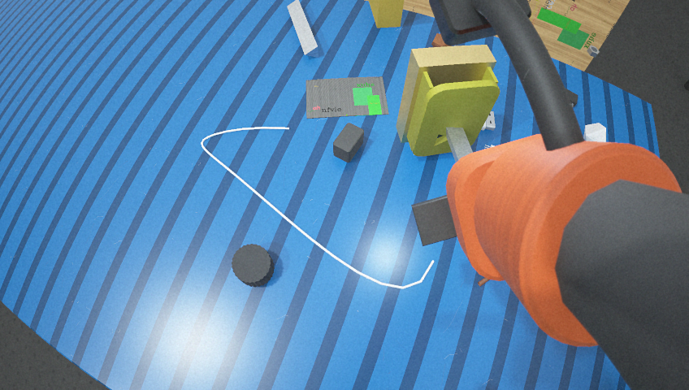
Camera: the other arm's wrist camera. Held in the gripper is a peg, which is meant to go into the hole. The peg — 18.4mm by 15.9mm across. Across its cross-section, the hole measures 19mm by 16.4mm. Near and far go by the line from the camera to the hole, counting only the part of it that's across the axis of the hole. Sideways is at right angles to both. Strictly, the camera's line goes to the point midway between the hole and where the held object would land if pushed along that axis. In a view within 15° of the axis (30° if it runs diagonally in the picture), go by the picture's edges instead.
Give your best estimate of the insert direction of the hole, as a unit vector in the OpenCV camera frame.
[-0.19, -0.90, 0.40]
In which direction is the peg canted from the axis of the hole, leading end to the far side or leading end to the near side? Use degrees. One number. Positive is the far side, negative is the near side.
0.0
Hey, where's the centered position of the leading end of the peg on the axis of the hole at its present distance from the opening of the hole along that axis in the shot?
[441, 139]
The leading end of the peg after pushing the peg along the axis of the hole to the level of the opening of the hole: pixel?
[451, 130]
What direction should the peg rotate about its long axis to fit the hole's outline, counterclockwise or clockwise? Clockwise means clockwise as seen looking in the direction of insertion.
Clockwise
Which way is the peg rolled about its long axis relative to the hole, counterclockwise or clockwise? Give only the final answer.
Counterclockwise
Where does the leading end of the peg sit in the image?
[451, 130]
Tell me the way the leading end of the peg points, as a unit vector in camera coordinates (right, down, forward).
[-0.19, -0.90, 0.40]
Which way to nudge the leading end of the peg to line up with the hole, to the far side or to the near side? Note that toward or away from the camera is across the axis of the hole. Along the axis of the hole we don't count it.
Far side
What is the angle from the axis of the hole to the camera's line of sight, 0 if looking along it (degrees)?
61.6
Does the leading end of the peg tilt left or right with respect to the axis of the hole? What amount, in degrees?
0.0°
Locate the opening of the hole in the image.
[441, 139]
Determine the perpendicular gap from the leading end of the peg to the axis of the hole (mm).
14.5
